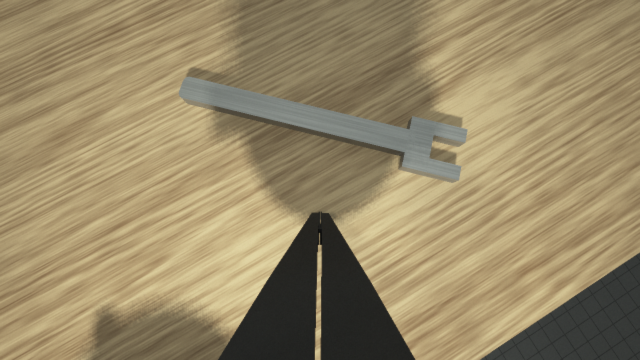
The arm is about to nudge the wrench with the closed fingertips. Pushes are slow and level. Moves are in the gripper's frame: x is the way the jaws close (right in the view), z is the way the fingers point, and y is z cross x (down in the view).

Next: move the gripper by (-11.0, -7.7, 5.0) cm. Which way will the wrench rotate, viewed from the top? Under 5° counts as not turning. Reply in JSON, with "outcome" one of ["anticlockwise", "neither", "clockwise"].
{"outcome": "neither"}

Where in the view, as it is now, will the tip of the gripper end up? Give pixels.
(152, 72)

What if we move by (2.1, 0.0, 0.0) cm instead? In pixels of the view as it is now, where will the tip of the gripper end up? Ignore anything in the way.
(356, 219)

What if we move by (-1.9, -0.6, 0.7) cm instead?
(288, 203)
